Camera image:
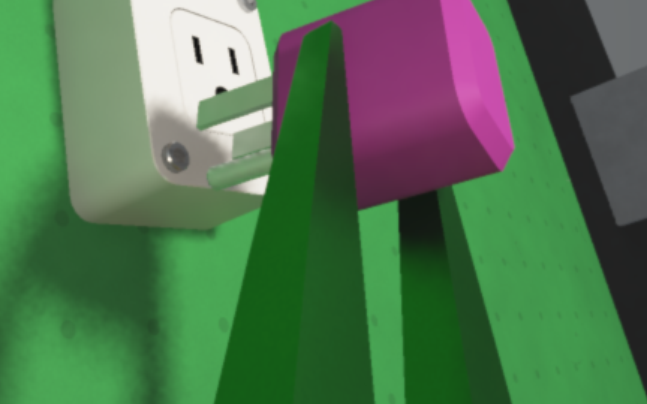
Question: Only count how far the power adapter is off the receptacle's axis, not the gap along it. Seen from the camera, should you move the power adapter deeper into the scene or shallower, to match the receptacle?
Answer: Deeper
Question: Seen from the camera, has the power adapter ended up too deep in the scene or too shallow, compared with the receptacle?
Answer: Too shallow
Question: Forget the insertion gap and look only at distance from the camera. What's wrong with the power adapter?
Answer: Too close to the camera.
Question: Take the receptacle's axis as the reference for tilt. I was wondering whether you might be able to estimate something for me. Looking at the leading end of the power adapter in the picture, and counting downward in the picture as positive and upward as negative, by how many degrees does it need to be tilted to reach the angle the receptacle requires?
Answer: +7°
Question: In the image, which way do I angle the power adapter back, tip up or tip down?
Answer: Tip down
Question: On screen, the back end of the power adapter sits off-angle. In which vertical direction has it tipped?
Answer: Down
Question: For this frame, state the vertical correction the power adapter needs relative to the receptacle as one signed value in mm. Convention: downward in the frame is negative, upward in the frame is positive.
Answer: +15 mm
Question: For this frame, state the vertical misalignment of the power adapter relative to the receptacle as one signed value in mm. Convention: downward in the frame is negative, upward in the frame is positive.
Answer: -15 mm
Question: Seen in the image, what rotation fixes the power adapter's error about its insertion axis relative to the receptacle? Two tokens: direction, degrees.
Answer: anticlockwise 20
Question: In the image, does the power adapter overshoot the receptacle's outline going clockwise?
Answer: Yes.
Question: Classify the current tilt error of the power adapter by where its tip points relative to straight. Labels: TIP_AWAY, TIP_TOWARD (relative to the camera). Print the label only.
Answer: TIP_TOWARD
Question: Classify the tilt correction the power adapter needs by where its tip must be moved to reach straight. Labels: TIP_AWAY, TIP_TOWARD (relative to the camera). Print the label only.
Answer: TIP_AWAY
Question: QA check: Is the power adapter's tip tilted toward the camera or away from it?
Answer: The tip is tilted 8° toward the camera.
